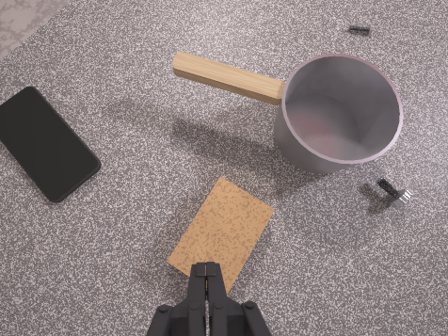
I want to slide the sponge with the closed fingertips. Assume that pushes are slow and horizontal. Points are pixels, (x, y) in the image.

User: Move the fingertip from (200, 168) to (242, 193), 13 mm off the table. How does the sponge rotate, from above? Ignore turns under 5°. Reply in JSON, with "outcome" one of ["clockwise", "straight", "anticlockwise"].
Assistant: {"outcome": "clockwise"}
